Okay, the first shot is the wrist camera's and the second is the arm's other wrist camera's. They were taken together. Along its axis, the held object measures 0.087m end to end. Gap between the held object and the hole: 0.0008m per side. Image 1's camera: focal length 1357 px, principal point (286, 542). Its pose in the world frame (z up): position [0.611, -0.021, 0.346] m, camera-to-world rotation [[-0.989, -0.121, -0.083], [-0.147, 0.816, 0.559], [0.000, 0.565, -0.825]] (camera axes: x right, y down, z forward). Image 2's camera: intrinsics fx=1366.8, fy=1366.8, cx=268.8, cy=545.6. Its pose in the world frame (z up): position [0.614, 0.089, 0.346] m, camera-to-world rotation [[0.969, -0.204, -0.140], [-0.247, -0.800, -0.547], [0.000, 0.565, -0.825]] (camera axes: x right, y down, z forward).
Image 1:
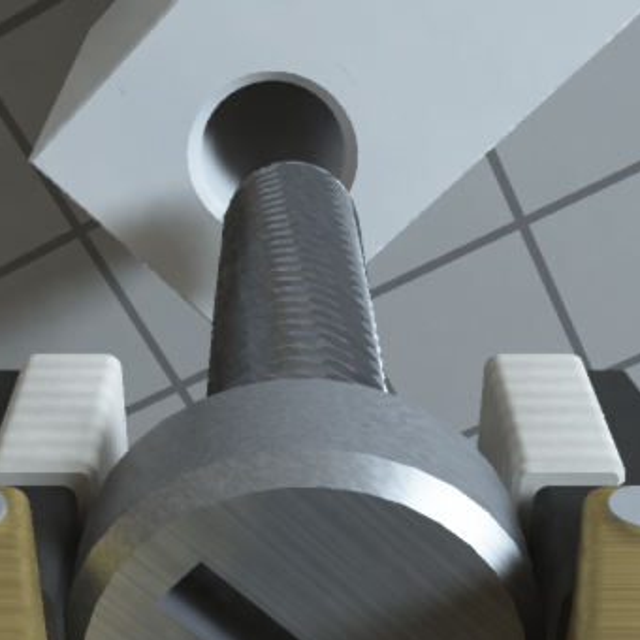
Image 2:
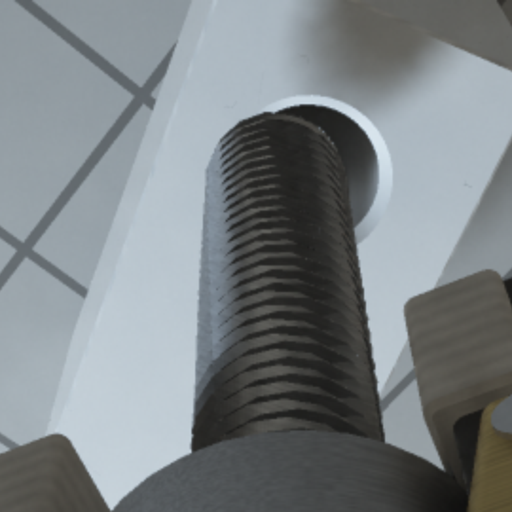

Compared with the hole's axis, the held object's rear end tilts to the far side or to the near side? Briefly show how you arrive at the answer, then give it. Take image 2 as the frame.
If it were straight, the held object would be seen about 19° from end-on
It's seen about 22° from end-on
Its rear end leans 22 - 19 = 3° to the far side, so its tip points to the near side
Answer: Far side
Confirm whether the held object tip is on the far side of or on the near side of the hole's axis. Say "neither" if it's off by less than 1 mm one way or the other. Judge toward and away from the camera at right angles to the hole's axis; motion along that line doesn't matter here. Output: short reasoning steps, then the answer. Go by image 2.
Image 2: tip at (275, 178), hole at (307, 181)
Image 1: tip at (291, 226), hole at (272, 158)
Let g be the gap along the axis, d the offset away from image 2's camera, and s the offset to the right in image 2
s ≈ -3.7 mm
In image 2 it looks -0.6 mm out along the axis: 0.33 g + 0.94 d + 0.03 s = -0.6
In image 1 it looks 7.5 mm out along the axis: 0.32 g - 0.9 d - 0.3 s = 7.5
Solving: g = 9.3 mm, d = -3.8 mm
Answer: Near side
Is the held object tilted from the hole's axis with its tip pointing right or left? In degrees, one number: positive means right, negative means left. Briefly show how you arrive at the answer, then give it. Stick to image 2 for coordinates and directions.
Tip at (275, 178)
50 mm back along its center line: (286, 413)
If it were straight, that would be at (277, 385)
The difference has a component of 7.9 px right
At about 11.99 px/mm, that's 7.9 / 11.99 = 0.7 mm
Its rear end leans asin(0.7 / 50) = 1° that way, so its tip points left
Answer: -1
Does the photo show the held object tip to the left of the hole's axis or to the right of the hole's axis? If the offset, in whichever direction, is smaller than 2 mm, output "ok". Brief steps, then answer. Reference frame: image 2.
Tip at (275, 178), hole at (307, 181)
Gap along the axis ≈ 9.4 mm
Pushed straight in, it lands at (275, 151)
Its miss has a component of 31.1 px left
Scale that way ≈ 8.38 px/mm
Offset = 31.1 / 8.38 = 3.7 mm
Answer: Left
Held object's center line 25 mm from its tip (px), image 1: (293, 305)
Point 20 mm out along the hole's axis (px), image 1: (271, 219)
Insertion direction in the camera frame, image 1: [0.00, -0.56, 0.83]
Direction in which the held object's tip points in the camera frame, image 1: [-0.01, -0.52, 0.86]
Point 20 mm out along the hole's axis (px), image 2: (311, 245)
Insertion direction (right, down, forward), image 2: [0.00, -0.56, 0.83]
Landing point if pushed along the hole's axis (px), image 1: (290, 197)
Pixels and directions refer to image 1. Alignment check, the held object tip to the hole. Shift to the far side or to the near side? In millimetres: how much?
4.9 mm to the near side
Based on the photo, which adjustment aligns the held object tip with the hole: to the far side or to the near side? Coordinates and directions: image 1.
Near side
